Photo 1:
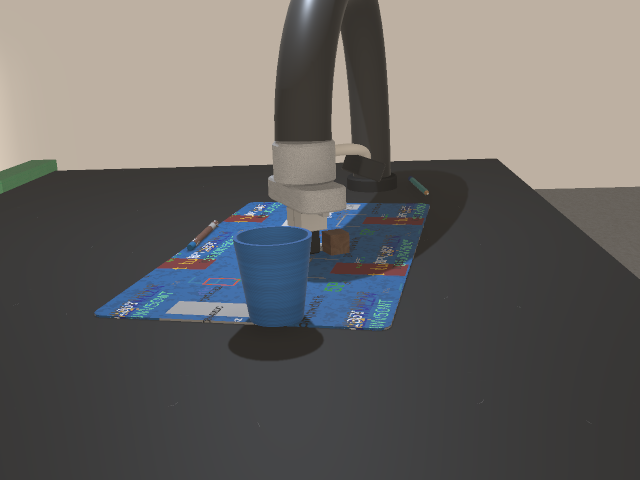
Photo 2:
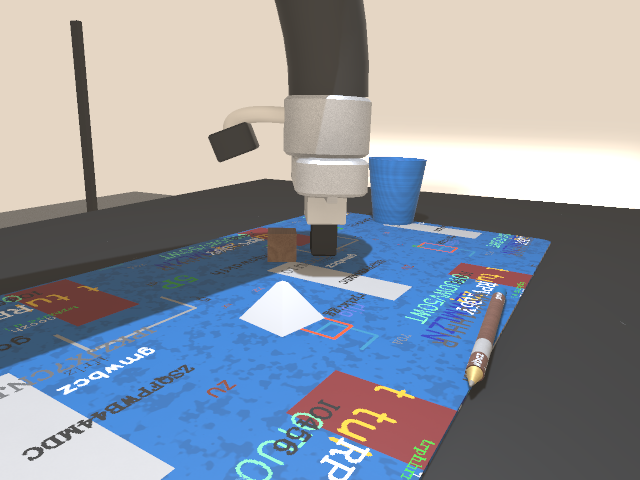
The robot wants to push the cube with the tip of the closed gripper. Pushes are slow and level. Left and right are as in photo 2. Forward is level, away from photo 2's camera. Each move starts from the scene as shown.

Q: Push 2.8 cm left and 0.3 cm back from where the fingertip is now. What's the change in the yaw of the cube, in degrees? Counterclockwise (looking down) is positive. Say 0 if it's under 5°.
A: 0

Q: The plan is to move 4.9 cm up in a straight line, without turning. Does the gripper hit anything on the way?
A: No.

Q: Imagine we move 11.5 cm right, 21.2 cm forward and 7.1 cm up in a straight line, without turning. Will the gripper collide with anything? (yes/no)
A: yes

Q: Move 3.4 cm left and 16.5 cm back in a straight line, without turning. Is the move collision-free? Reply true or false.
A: false
